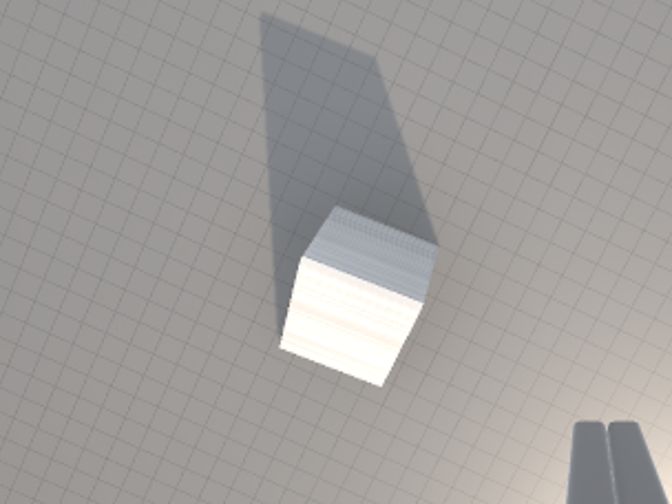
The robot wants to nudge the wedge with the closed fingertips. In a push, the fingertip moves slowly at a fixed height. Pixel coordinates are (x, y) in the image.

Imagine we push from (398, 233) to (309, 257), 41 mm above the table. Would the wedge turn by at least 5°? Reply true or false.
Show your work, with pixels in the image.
In the image, it goes mostly left.
The center of mass is at (359, 294). Projected to the push's height, it's at (344, 326).
The push's line passes above the center of mass.
Pushing left, above the center of mass, turns it counterclockwise.
Answer: true
